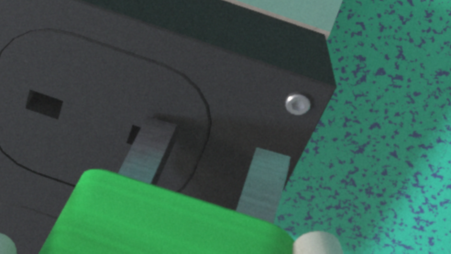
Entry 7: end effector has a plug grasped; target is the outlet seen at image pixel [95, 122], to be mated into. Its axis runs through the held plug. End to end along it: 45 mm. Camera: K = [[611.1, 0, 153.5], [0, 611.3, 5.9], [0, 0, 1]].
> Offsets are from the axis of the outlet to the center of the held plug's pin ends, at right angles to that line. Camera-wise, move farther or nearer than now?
Farther

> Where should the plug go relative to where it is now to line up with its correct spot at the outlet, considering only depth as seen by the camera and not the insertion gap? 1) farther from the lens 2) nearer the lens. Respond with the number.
1

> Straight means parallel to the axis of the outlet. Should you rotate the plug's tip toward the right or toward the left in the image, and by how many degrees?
Toward the left, 10°

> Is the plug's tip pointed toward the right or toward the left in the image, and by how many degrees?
Toward the right, 10°

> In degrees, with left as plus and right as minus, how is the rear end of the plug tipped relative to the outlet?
+10°

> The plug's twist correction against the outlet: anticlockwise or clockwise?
The twist correction is clockwise.

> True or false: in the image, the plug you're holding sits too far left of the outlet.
False

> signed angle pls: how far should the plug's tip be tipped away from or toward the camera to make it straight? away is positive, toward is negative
+19°
